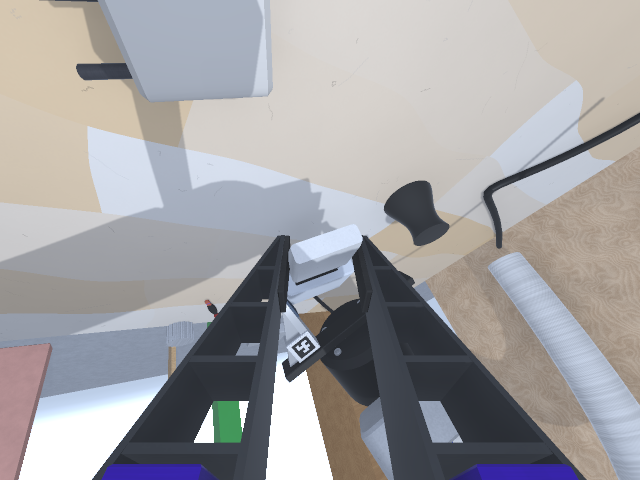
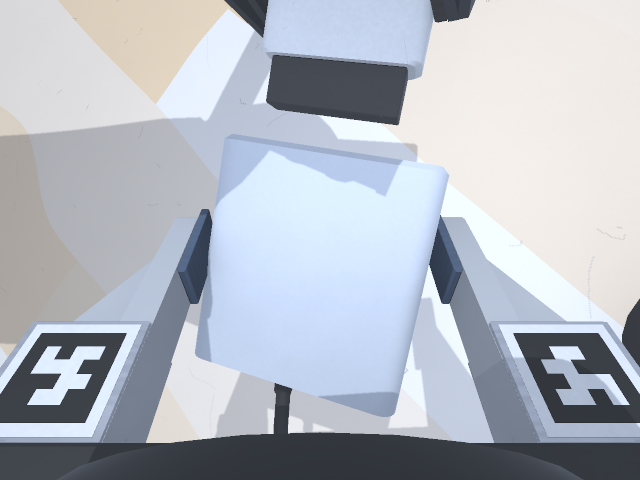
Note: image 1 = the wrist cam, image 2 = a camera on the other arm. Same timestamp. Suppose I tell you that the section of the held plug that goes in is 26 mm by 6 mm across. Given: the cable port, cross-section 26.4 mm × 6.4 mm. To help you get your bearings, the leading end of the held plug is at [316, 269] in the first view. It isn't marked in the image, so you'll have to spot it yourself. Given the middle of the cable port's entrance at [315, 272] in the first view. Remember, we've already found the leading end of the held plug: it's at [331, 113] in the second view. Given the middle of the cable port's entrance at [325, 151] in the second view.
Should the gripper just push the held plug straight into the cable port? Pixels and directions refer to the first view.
Yes. It's lined up and straight, so guide it straight in.
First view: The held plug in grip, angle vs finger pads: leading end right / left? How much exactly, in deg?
4° left
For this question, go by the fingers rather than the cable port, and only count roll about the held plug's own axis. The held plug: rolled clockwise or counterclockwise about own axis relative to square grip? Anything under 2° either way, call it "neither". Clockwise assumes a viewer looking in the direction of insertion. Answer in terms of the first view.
counterclockwise
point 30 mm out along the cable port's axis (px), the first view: [321, 257]
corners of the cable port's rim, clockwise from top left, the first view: [292, 275], [333, 260], [338, 270], [296, 285]
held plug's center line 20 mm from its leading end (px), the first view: [320, 259]
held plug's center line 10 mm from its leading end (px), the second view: [341, 60]
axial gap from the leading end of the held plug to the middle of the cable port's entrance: 7 mm
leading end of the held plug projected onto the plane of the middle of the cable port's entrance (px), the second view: [325, 151]
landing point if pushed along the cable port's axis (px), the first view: [315, 273]
